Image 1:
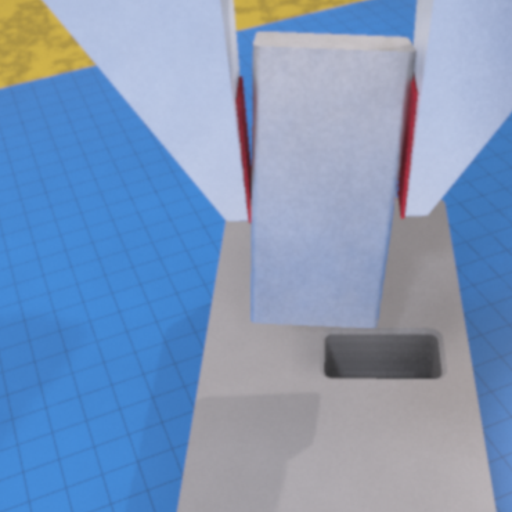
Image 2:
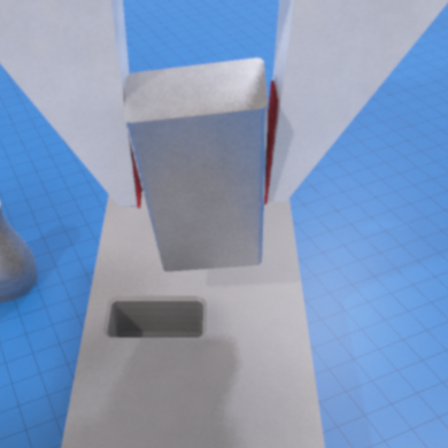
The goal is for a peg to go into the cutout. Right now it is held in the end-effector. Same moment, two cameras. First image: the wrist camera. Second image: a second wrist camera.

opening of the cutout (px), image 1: [382, 352]
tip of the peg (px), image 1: [313, 309]
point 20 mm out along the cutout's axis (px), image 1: [388, 288]
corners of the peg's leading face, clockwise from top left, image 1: [253, 291], [373, 297], [378, 328], [249, 322]
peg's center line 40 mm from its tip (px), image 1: [328, 104]
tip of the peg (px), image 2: [211, 247]
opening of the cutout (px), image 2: [155, 316]
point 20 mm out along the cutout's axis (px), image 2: [150, 263]
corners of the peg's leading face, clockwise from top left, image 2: [162, 231], [259, 223], [262, 265], [162, 272]
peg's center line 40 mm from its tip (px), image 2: [198, 131]
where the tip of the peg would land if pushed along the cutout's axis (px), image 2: [210, 300]
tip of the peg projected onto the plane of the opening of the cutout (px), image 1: [315, 372]
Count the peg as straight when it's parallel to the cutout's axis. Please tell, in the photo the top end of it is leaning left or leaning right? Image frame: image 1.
right
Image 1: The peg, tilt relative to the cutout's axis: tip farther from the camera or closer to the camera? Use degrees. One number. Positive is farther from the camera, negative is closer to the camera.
-14
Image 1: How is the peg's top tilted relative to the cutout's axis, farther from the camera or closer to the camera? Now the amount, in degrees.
farther, 14 deg
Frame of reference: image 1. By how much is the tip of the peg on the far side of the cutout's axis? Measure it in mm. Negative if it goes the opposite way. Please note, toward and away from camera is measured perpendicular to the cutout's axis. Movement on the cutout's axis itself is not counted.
-7
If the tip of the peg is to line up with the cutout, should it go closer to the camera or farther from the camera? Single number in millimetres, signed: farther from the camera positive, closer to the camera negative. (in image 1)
7
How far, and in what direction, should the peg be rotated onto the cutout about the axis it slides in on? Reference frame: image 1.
2 degrees clockwise
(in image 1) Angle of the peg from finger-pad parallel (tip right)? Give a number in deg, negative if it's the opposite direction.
-5
